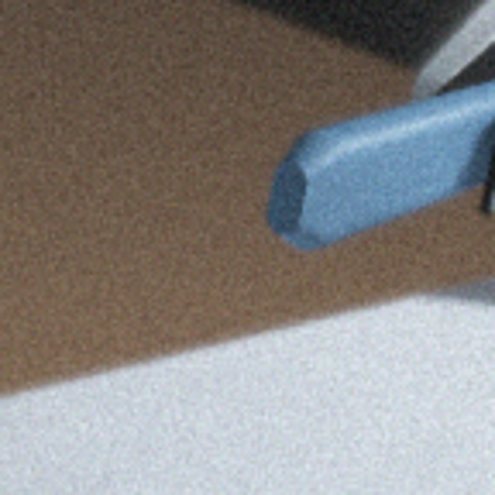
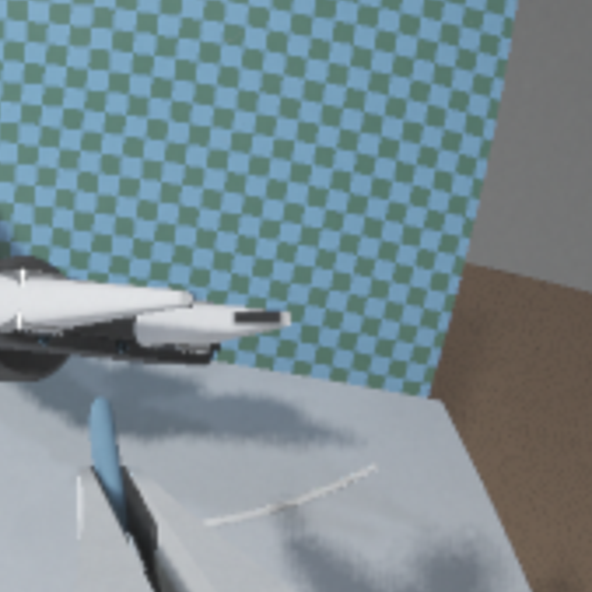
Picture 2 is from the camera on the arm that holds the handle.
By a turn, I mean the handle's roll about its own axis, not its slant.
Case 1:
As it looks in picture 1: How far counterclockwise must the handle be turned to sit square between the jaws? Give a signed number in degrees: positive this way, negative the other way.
-9
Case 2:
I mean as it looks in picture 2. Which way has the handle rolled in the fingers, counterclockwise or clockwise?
clockwise
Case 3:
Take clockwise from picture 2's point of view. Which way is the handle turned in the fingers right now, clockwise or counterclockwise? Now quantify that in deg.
clockwise, 9°
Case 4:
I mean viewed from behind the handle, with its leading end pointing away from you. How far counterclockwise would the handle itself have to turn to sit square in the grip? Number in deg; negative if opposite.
9
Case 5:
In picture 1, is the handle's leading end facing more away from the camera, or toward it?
toward
